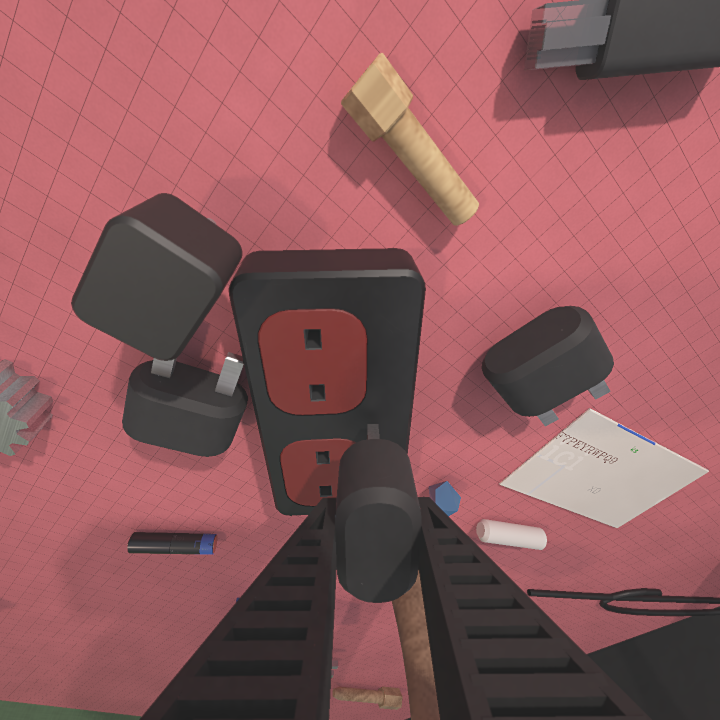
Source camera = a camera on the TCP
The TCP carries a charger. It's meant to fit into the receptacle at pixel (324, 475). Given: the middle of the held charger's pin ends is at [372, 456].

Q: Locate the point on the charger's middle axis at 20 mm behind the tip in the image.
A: [374, 492]
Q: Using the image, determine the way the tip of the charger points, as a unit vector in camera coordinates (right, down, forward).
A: [0.00, -0.36, 0.93]
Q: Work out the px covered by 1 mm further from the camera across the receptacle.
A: 1.5
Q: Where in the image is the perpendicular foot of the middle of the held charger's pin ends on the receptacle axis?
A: [324, 489]
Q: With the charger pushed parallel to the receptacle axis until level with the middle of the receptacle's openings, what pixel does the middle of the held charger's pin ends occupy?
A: [370, 441]
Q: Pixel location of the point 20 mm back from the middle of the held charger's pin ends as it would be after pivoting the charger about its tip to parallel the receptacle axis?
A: [377, 503]
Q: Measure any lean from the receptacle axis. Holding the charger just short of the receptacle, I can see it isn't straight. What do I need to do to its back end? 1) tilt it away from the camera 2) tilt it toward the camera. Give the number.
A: 1
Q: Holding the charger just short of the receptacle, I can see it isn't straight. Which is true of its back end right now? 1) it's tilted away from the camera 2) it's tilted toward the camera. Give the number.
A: 2
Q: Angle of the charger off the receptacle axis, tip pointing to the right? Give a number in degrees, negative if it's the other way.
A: +3.1
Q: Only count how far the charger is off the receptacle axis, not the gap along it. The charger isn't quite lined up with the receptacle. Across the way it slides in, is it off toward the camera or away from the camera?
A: toward
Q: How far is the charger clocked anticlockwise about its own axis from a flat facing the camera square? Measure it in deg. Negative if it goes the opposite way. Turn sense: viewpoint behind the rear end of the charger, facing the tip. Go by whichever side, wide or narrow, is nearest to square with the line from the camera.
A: -3.1
